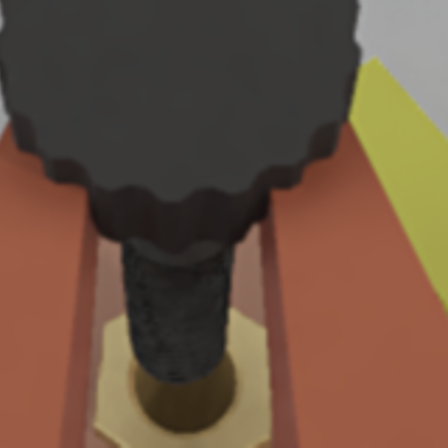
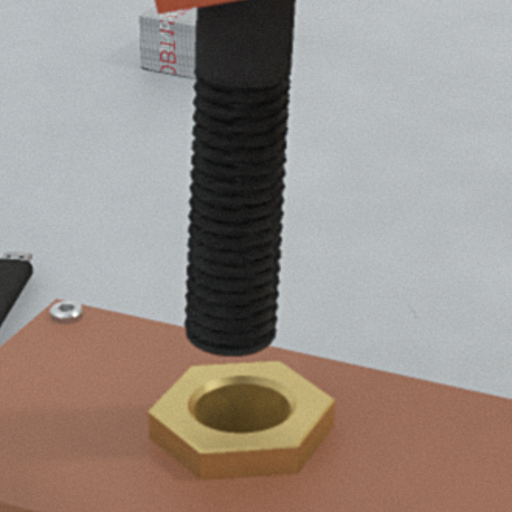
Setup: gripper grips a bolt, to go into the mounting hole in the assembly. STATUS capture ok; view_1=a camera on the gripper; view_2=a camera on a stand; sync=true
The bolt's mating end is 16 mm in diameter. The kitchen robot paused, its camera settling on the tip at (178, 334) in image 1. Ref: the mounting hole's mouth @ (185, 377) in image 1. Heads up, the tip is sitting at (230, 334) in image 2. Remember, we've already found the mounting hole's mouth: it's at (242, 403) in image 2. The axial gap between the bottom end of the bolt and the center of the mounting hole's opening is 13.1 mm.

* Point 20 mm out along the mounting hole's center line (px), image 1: (182, 330)
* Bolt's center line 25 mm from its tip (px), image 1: (177, 275)
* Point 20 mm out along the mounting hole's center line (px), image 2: (241, 302)
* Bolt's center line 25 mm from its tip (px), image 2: (236, 204)
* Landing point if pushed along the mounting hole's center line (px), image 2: (230, 400)
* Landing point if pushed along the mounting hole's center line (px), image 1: (180, 364)

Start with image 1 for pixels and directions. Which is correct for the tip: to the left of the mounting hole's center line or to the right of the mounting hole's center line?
Left

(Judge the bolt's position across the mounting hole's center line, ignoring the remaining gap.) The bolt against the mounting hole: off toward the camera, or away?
away

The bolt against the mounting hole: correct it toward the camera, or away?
toward the camera

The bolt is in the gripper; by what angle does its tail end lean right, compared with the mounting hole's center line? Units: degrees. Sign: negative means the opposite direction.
1.3

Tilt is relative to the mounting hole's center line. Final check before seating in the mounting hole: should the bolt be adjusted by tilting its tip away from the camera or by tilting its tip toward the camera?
It should be adjusted by tilting its tip 2.7° toward the camera.

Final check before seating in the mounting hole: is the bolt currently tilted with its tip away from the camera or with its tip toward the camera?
It is tilted with its tip 2.7° away from the camera.
